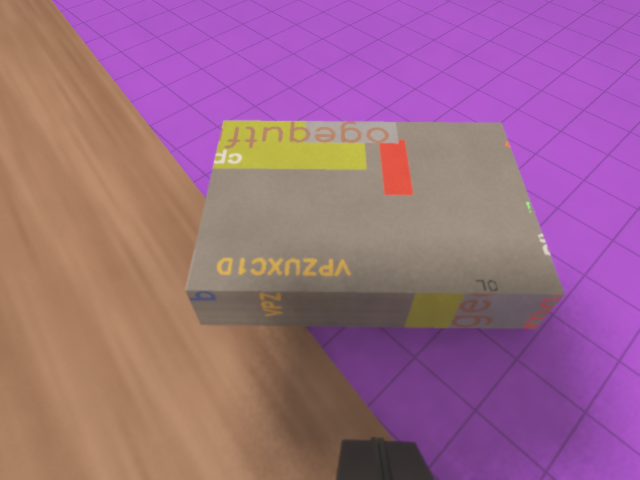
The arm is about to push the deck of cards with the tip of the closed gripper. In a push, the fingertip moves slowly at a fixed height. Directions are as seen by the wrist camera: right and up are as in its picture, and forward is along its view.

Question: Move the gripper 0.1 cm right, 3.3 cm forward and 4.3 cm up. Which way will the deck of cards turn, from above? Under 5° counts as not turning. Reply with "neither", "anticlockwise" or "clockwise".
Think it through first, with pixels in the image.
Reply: The push goes from (376, 455) to (362, 229).
In the image, it goes mostly up.
The center of mass is at (364, 214). Projected to the push's height, it's at (365, 209).
The push's line passes through the center of mass.
Pushing up, through the center of mass, slides it with almost no turn.
Answer: neither

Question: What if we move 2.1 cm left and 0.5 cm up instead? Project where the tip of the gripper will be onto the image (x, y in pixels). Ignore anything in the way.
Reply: (262, 428)
